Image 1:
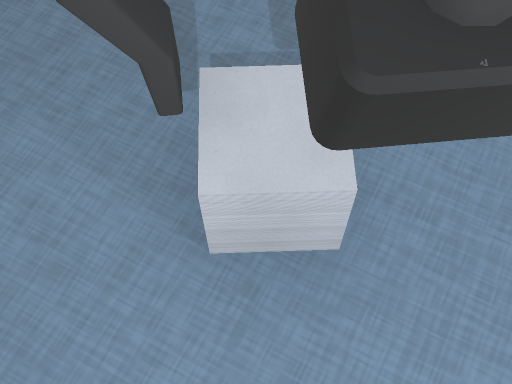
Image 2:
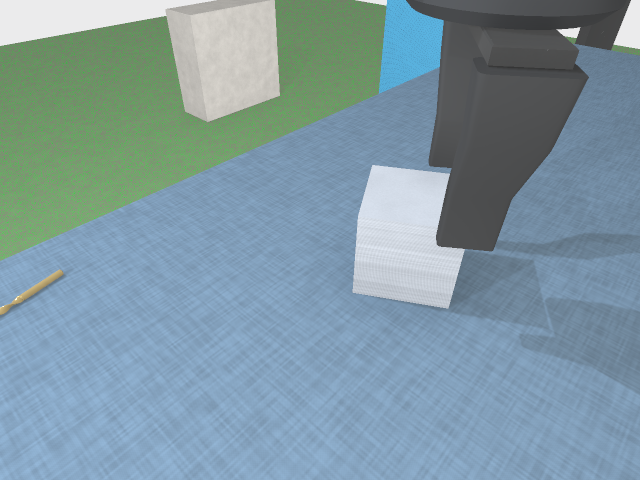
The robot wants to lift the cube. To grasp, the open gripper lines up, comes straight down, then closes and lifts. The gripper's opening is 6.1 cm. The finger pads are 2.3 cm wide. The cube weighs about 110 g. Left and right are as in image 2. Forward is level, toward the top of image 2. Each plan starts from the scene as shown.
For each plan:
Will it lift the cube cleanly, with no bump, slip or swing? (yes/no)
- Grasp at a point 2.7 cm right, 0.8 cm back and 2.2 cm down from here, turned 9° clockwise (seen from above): no
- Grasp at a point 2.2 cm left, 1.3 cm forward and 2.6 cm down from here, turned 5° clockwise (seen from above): no
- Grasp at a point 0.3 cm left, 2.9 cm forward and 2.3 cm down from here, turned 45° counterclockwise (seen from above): no
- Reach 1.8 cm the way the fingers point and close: yes
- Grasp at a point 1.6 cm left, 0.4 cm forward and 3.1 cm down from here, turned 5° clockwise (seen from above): yes
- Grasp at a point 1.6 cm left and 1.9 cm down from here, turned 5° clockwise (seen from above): yes
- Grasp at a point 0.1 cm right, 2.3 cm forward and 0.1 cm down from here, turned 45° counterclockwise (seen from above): no
